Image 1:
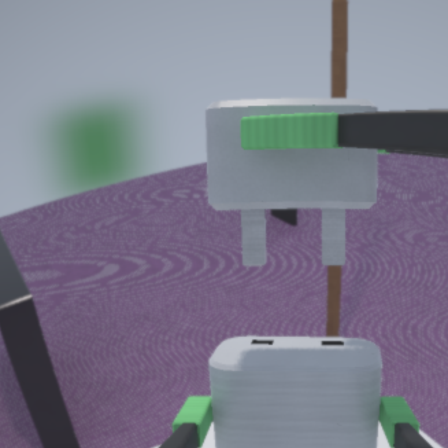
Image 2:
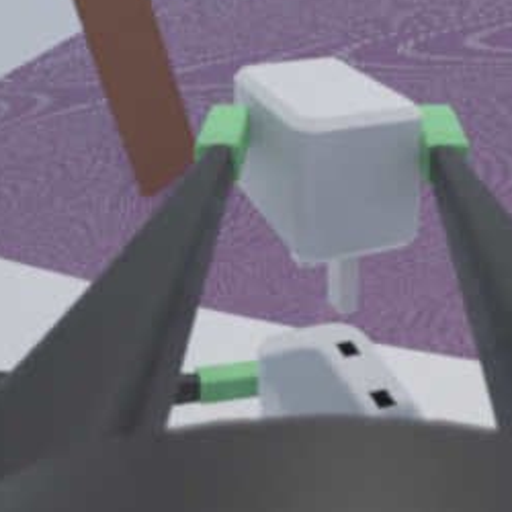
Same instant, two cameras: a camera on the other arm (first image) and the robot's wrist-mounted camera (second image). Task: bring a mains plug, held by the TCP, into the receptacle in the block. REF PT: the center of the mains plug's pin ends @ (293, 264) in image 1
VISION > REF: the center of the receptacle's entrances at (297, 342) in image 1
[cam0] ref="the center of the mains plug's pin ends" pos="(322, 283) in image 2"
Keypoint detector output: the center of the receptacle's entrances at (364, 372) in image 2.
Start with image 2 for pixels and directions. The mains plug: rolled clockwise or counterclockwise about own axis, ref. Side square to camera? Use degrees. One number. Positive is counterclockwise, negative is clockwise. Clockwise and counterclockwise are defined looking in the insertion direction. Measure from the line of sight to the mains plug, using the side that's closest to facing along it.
22

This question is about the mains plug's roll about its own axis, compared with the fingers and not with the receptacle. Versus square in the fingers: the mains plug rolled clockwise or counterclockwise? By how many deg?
Counterclockwise, 23°

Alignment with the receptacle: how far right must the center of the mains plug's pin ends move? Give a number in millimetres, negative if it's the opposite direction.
10

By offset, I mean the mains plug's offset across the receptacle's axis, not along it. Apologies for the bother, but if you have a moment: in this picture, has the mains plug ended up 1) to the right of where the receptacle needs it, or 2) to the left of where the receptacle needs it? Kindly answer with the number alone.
2

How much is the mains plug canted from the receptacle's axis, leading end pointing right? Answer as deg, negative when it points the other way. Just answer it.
0

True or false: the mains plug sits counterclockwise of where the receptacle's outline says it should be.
True.

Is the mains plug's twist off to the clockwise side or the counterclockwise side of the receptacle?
counterclockwise

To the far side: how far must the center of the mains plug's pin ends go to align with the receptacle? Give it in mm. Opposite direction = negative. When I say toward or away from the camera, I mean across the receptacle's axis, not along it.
4

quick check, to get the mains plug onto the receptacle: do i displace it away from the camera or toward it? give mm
away from the camera, 4 mm

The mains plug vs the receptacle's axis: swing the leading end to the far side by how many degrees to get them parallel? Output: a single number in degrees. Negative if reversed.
0
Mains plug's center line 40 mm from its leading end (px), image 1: (292, 121)
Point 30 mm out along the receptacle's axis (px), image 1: (296, 247)
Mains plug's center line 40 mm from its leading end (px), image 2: (321, 109)
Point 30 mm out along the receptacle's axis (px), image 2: (366, 262)
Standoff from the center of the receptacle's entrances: 27 mm
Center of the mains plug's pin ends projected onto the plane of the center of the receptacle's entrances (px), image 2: (322, 381)
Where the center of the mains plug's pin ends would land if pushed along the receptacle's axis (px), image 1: (294, 353)
